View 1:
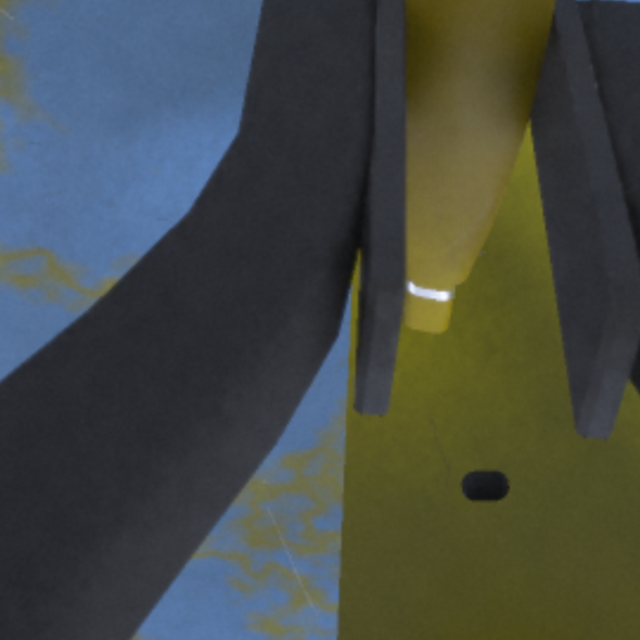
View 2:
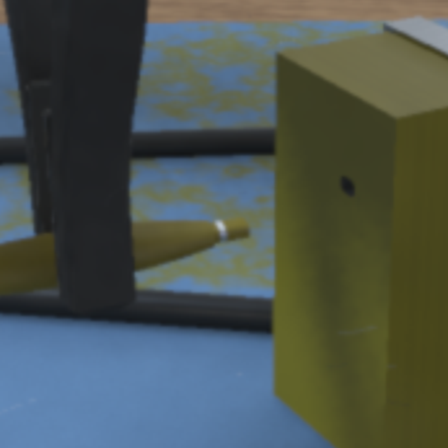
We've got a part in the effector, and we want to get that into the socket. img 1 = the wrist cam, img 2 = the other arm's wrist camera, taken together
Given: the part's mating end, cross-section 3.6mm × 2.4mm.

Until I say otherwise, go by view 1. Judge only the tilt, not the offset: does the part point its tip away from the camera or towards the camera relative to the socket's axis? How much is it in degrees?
1 degree towards
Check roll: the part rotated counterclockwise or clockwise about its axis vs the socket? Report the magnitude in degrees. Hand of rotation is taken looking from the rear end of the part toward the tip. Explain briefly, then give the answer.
Across its tip, its midline runs from (402, 315) to (448, 324)
Matched to the socket, that would run from (402, 317) to (448, 322)
So it's rolled about 7° clockwise
Answer: 7 degrees clockwise
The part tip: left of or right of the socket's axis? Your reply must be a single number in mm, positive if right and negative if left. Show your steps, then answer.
Tip at (425, 319), socket at (485, 485)
Gap along the axis ≈ 20.3 mm
Pushed straight in, it lands at (449, 475)
Its miss has a component of 33.4 px left
Scale that way ≈ 11.54 px/mm
Offset = 33.4 / 11.54 = 2.9 mm
Answer: -2.9
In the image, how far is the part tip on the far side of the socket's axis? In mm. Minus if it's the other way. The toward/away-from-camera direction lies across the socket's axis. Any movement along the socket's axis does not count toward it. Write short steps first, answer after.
View 1: tip at (425, 319), socket at (485, 485)
View 2: tip at (246, 227), socket at (347, 186)
Let g be the gap along the axis, d the offset away from view 1's camera, and s the offset to the right in view 1
s ≈ -2.9 mm
In view 1 it looks 12.2 mm out along the axis: 0.55 g + 0.84 d + 0.02 s = 12.2
In view 2 it looks 16.3 mm out along the axis: 0.86 g + 0.21 d + 0.47 s = 16.3
Solving: g = 20.2 mm, d = 1.4 mm
Answer: +1.4
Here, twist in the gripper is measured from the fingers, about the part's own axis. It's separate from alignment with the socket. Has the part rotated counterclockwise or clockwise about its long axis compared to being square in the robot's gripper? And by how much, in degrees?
7 degrees clockwise
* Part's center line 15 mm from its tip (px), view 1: (449, 174)
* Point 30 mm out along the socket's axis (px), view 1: (453, 240)
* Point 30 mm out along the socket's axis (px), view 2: (179, 227)
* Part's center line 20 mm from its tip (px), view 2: (117, 249)
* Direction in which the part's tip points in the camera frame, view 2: [0.95, -0.15, 0.29]
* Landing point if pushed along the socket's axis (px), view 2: (357, 199)
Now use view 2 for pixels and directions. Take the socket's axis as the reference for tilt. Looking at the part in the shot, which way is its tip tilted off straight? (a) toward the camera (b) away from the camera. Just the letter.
a
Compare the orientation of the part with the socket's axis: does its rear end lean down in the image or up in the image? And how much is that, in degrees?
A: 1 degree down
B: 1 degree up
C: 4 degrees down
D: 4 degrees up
D
